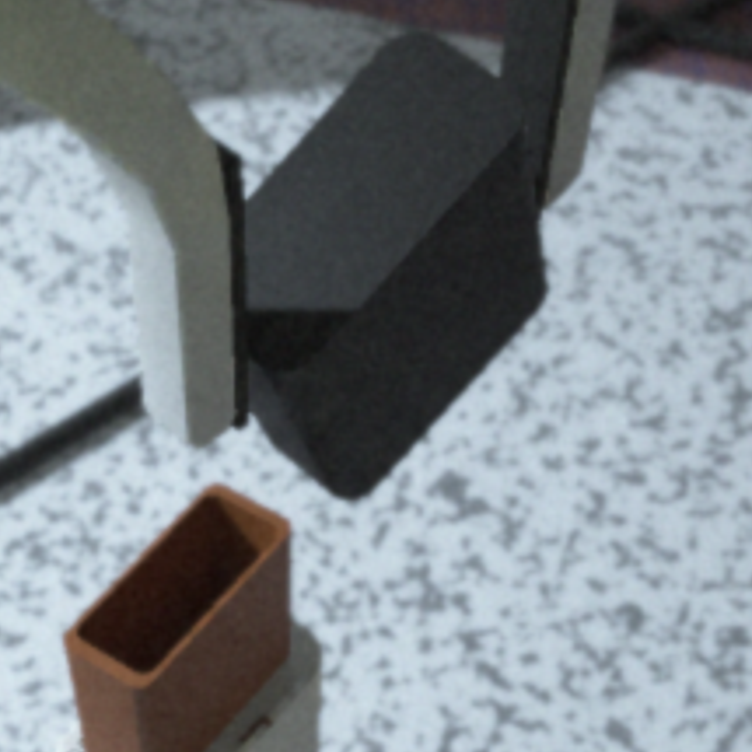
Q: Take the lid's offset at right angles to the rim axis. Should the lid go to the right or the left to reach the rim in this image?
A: The left

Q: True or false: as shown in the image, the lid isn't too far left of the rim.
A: True

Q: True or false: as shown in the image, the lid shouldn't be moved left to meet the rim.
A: False

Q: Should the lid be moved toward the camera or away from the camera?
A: toward the camera

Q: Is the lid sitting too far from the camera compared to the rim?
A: Yes

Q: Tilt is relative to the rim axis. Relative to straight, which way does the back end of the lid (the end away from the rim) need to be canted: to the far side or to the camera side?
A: Far side

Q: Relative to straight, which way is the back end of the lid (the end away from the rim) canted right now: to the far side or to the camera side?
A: Camera side

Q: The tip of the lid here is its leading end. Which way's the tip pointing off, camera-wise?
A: Away from the camera.

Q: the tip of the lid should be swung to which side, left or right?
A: left

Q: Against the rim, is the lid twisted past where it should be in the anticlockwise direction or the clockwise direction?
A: clockwise

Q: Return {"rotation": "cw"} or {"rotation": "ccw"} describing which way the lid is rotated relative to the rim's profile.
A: {"rotation": "cw"}
